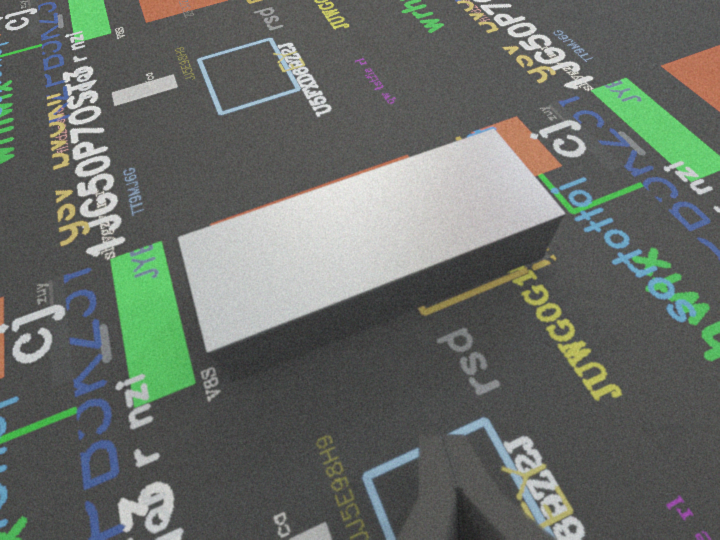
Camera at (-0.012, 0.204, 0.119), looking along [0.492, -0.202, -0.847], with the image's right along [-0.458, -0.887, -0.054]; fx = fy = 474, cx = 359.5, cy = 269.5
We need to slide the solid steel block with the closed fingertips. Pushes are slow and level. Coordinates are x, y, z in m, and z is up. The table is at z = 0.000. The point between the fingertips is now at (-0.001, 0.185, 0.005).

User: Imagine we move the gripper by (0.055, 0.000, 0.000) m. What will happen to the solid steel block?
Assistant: It slides, and turns clockwise by about 20° (seen from above).

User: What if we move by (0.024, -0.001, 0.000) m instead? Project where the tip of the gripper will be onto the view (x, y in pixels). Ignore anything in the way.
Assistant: (393, 375)
